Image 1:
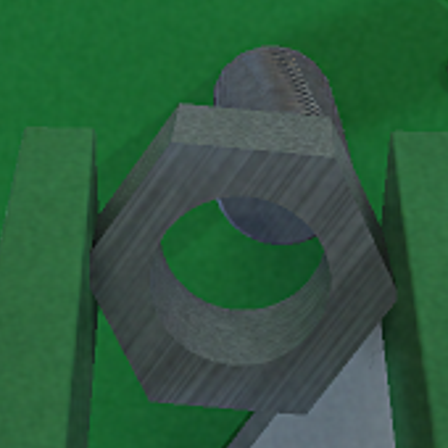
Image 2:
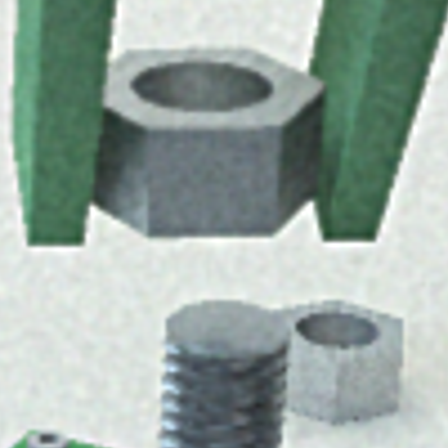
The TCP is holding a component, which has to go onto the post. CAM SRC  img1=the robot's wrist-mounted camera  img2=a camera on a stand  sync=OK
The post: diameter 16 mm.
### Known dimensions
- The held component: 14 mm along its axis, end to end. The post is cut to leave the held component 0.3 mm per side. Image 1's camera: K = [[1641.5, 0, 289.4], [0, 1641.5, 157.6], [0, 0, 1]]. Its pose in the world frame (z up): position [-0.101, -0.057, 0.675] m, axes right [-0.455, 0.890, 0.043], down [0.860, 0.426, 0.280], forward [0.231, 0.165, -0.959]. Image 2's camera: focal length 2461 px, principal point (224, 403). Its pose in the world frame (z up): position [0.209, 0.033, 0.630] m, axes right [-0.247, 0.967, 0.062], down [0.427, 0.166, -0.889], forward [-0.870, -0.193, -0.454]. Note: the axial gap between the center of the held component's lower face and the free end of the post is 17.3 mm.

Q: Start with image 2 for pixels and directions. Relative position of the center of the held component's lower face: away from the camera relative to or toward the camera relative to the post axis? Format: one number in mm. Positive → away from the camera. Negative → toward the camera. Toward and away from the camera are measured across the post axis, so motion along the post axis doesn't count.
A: -1.2
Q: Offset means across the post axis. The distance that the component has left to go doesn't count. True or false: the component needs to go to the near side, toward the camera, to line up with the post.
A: False
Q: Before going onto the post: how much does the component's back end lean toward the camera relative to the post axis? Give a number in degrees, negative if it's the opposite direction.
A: 1.1
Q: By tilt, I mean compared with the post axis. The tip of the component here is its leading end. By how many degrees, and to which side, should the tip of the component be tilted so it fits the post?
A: 1.9° to the left
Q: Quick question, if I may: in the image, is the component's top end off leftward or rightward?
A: It is off 1.9° leftward.
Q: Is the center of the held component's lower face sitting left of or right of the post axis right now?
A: Left
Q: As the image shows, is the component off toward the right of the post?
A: No
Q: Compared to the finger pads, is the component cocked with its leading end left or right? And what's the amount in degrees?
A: 2.5 deg right
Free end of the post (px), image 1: (283, 180)
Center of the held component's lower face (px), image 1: (243, 232)
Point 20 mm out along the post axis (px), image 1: (291, 240)
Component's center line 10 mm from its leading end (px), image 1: (241, 268)
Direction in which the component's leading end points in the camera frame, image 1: [-0.01, -0.29, 0.96]
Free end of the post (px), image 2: (228, 324)
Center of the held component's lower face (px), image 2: (198, 194)
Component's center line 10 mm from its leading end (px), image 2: (201, 115)
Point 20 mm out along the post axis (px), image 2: (238, 172)
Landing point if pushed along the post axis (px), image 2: (190, 326)
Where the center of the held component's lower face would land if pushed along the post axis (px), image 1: (240, 181)
